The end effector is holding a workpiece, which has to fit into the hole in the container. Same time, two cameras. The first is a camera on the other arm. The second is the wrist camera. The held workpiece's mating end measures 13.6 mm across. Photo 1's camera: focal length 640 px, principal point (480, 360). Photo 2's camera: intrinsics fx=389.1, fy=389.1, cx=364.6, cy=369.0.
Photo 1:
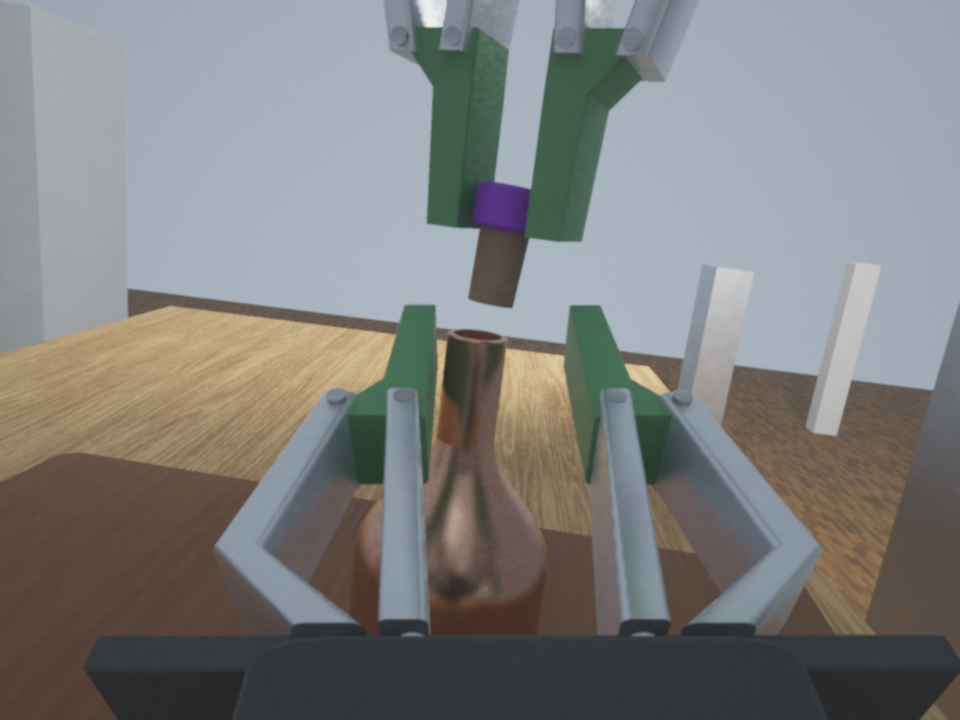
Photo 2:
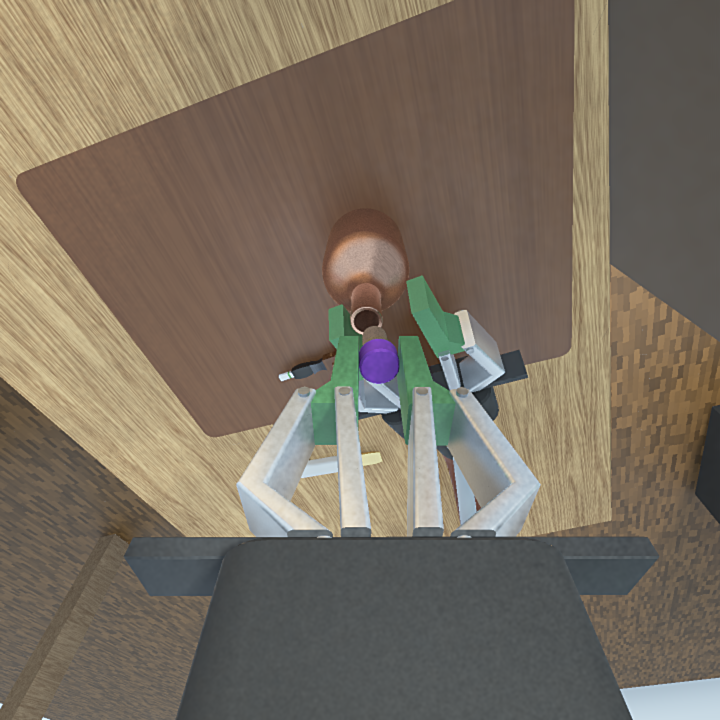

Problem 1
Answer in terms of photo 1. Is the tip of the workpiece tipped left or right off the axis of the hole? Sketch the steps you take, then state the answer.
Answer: Tip at (490, 303)
30 mm back along its center line: (512, 193)
If it were straight, that would be at (503, 191)
The difference has a component of 9.0 px right
At about 3.74 px/mm, that's 9.0 / 3.74 = 2.4 mm
Its back end leans asin(2.4 / 30) = 5° that way, so its tip points left
Final answer: Left

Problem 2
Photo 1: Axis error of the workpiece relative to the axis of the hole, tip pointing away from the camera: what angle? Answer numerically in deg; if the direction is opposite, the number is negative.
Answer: -3

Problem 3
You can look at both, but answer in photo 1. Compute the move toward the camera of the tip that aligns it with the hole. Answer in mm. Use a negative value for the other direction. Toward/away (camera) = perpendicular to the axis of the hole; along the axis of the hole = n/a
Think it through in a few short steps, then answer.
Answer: Photo 1: tip at (490, 303), hole at (477, 334)
Photo 2: tip at (374, 336), hole at (366, 321)
Let g be the gap along the axis, d the offset away from photo 1's camera, and s the offset to the right in photo 1
s ≈ 2.4 mm
In photo 1 it looks 9.2 mm out along the axis: 0.98 g + 0.2 d = 9.2
In photo 2 it looks 8.1 mm out along the axis: 0.48 g - 0.82 d - 0.32 s = 8.1
Solving: g = 10.4 mm, d = -4.8 mm
Final answer: -4.8
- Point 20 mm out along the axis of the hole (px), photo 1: (486, 265)
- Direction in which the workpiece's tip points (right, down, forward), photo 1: [-0.20, 0.96, 0.19]
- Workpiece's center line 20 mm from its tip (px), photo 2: (377, 355)
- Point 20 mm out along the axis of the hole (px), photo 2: (366, 341)
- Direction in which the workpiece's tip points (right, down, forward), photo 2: [-0.06, -0.52, 0.85]
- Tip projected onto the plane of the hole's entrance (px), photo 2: (373, 327)
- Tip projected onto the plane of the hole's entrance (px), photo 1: (485, 339)
